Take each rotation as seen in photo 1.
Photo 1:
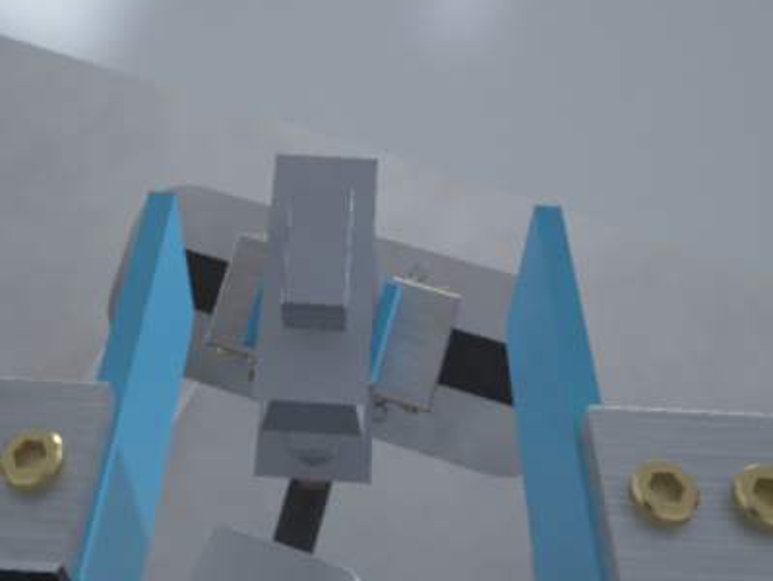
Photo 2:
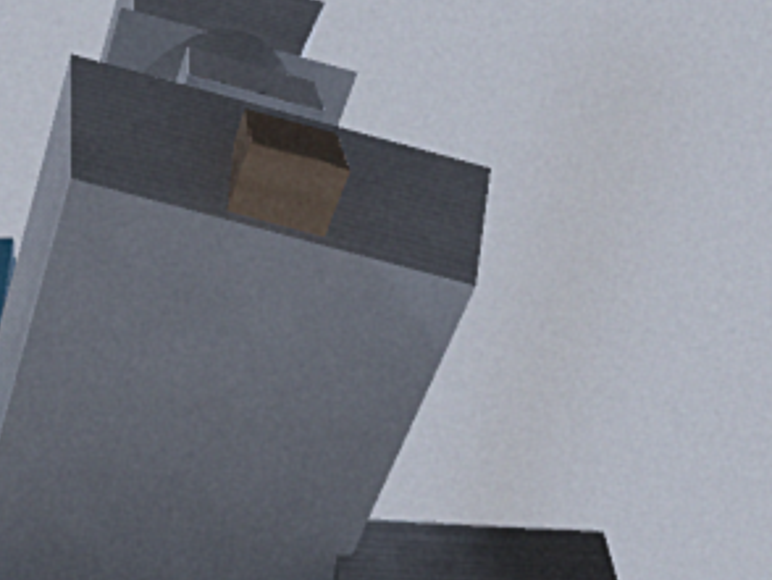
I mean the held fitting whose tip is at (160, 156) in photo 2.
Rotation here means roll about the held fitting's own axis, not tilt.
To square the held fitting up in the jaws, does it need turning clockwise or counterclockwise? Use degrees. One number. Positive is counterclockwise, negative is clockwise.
-14
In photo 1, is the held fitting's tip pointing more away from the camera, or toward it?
Toward
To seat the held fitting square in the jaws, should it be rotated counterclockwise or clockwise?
Clockwise
